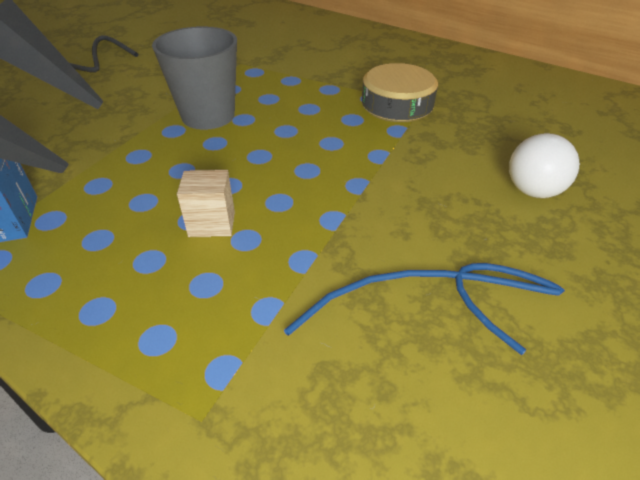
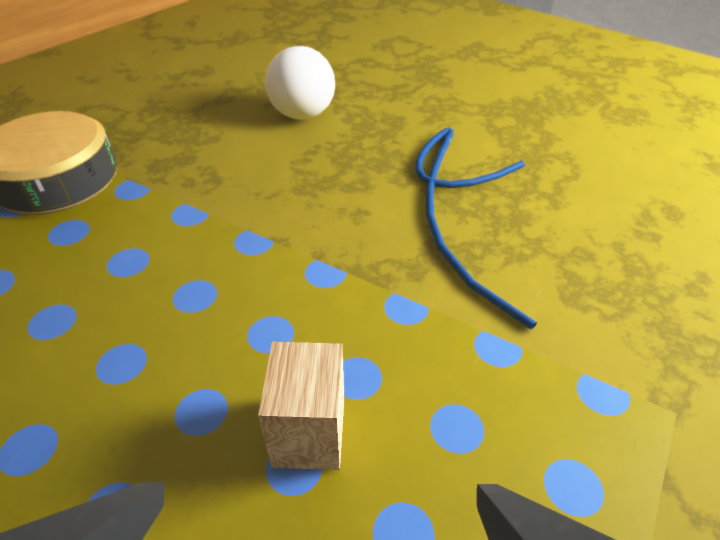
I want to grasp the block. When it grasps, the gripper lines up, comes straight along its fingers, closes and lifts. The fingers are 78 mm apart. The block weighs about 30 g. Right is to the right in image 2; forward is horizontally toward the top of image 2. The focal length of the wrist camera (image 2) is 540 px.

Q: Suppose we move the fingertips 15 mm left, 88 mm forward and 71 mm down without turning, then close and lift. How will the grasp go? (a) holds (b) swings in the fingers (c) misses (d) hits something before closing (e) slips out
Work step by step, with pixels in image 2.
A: Open fingertips: (221, 365) and (391, 366)
Their height above the table: 29 mm
Way in: clear.
The fingers overlap it by 27 mm from their tips.
Width at the pads: 30 mm
Once gripped, the pads press on it head-on.
Weight: about 30 g
Center of mass: (306, 406)
The pads can hold that.
Answer: a
